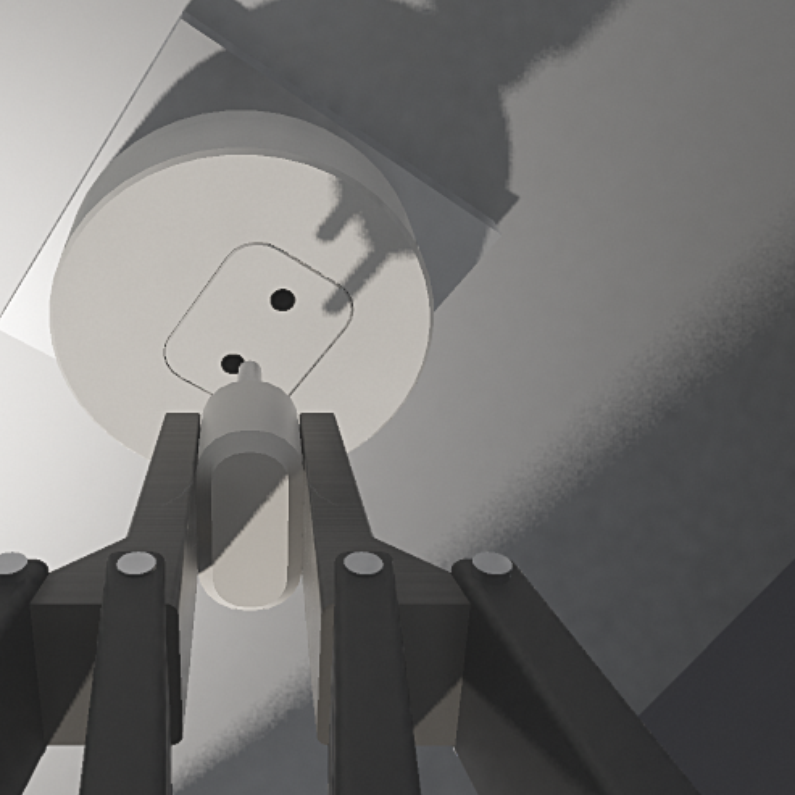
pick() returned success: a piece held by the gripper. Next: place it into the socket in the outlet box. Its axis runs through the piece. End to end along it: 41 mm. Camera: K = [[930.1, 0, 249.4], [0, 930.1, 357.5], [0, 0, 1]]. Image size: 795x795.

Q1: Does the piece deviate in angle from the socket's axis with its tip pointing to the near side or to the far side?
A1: Far side
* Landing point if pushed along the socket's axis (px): (248, 347)
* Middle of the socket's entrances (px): (257, 332)
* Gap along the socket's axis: 25.3 mm
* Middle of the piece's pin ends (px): (249, 415)
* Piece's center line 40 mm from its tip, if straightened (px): (252, 564)
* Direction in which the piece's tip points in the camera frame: [0.00, -0.38, 0.93]
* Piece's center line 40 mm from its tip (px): (249, 528)

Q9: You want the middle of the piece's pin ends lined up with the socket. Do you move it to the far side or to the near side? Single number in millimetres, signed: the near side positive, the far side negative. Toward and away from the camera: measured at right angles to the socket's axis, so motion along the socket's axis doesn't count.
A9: 3.6

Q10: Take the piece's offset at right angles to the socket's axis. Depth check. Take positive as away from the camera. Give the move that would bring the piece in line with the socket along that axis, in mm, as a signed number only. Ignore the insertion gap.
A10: -3.6

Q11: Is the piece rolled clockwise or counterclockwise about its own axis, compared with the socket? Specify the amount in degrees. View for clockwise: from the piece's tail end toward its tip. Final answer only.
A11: Counterclockwise, 33.7 degrees

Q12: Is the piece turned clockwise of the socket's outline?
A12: No.
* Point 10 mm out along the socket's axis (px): (258, 357)
